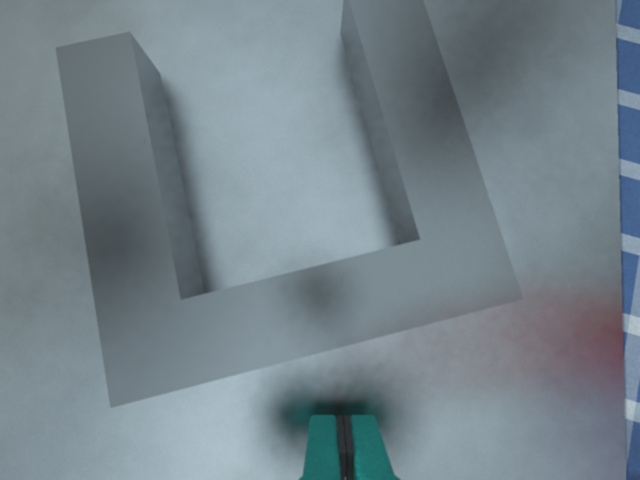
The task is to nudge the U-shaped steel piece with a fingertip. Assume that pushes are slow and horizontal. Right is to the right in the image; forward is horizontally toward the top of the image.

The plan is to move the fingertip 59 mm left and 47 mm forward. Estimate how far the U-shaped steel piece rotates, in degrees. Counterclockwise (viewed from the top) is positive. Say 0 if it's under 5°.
-18

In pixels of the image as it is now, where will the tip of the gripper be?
(193, 305)

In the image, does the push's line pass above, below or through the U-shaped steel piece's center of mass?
Below it

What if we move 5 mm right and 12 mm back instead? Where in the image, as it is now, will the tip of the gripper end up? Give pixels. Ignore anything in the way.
(356, 463)
